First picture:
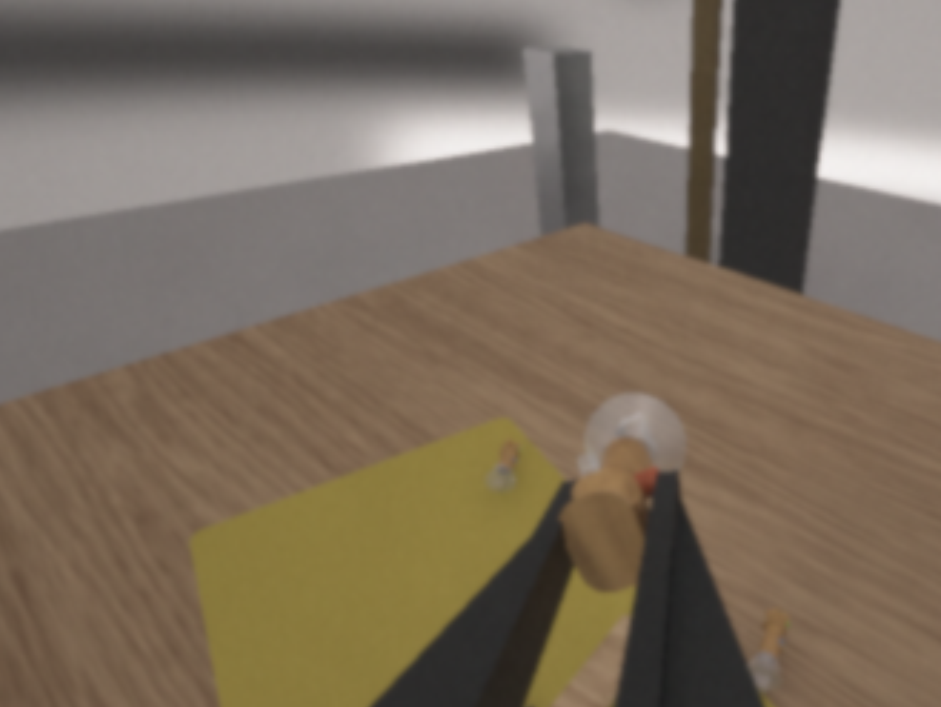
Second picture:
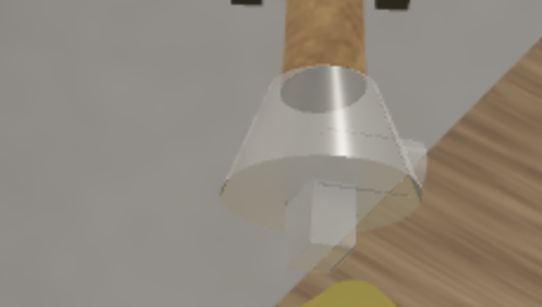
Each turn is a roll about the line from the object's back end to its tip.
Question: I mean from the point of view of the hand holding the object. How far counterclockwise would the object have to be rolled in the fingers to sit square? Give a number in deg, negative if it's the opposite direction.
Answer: -16
